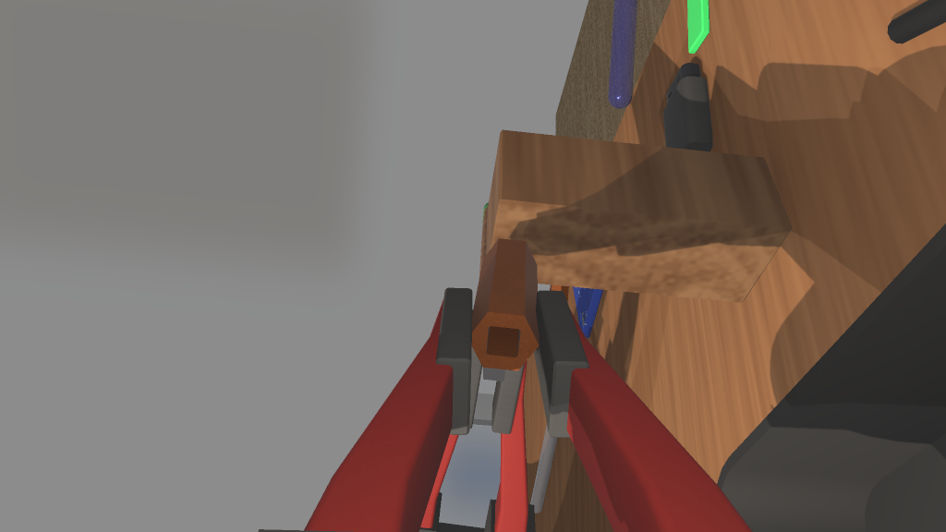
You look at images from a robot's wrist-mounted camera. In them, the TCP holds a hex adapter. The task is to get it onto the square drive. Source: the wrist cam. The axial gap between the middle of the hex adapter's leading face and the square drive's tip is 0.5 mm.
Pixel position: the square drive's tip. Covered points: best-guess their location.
(494, 371)
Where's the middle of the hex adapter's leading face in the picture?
(510, 261)
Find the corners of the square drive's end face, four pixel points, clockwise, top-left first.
(485, 360), (506, 362), (503, 381), (482, 379)
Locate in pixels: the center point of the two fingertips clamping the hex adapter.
(503, 320)
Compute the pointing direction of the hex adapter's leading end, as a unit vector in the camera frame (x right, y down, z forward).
[0.08, -0.35, 0.93]
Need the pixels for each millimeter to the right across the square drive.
3.4
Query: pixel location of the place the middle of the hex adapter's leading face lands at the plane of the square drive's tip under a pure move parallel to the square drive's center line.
(509, 261)
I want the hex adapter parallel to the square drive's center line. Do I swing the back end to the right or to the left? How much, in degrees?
3° right
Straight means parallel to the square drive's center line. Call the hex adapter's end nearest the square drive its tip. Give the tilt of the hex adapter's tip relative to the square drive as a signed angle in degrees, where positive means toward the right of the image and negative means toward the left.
+3°
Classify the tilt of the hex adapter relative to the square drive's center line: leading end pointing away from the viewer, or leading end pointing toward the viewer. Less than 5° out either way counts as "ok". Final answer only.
ok
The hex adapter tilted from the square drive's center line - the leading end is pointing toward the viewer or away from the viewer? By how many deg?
1° toward
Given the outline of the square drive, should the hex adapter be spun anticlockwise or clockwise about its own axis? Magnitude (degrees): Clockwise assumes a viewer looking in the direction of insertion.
2° clockwise
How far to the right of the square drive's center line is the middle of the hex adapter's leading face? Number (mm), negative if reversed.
5.2
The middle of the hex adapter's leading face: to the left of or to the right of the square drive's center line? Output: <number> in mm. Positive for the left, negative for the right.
-5.2
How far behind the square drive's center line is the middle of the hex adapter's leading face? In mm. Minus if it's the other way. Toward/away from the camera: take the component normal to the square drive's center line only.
-34.4
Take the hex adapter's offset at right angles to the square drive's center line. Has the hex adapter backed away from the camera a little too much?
No
